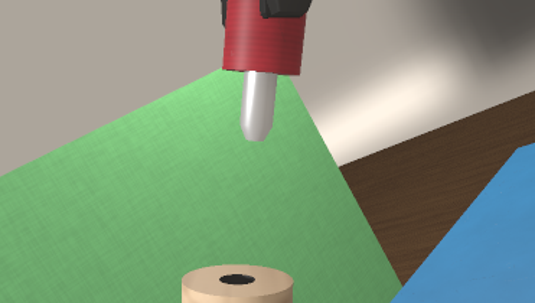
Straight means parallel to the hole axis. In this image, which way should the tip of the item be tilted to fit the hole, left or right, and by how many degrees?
Right, 4.6 degrees
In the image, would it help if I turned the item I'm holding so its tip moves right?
Yes
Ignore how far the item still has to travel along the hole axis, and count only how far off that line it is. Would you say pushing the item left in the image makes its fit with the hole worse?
No
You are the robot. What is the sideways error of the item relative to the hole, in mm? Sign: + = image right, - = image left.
+2 mm
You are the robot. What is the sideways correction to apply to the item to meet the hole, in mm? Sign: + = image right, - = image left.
-2 mm
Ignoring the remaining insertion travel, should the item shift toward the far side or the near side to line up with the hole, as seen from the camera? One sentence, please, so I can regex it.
It should shift toward the near side.
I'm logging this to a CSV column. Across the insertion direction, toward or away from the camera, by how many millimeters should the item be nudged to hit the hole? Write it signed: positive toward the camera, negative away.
2
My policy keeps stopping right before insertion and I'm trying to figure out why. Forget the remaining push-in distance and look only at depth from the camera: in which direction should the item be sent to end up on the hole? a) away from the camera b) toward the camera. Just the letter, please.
b
